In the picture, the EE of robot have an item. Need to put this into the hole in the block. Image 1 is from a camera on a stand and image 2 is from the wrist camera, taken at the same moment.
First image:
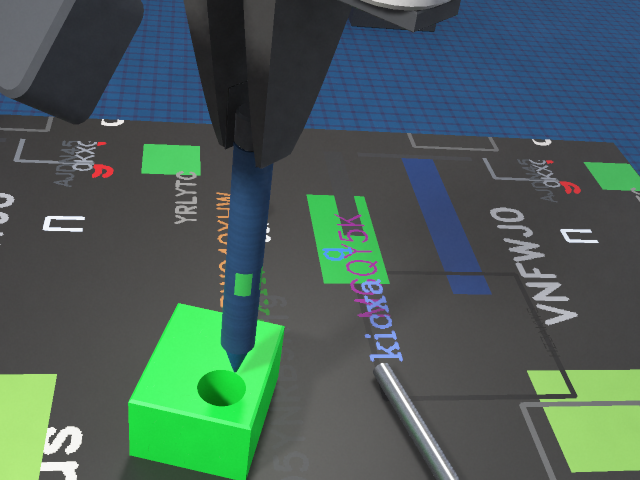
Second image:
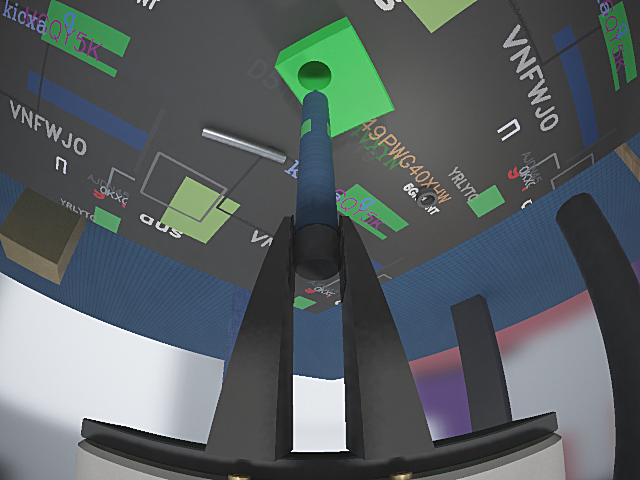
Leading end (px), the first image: [235, 371]
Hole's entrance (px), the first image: [221, 387]
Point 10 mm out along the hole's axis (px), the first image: [222, 372]
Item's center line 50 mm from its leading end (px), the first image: [242, 290]
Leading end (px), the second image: [315, 90]
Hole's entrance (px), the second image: [314, 76]
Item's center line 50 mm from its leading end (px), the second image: [315, 127]
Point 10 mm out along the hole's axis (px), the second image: [314, 81]
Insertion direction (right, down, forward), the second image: [-0.02, -0.80, 0.61]
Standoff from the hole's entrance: 4.1 mm
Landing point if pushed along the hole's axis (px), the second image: [315, 88]
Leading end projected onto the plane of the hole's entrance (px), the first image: [234, 377]
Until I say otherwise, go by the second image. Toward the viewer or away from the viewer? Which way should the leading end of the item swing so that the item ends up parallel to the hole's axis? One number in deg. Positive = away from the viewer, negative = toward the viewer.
0
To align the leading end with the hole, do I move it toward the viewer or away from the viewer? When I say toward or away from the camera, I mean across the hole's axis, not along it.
Toward
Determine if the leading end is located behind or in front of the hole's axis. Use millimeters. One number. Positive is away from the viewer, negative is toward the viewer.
8.9
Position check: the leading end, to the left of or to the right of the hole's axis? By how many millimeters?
Right, 0.5 mm
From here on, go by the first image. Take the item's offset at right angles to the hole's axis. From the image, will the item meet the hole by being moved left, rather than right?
Yes
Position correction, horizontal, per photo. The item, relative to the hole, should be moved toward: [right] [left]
Left
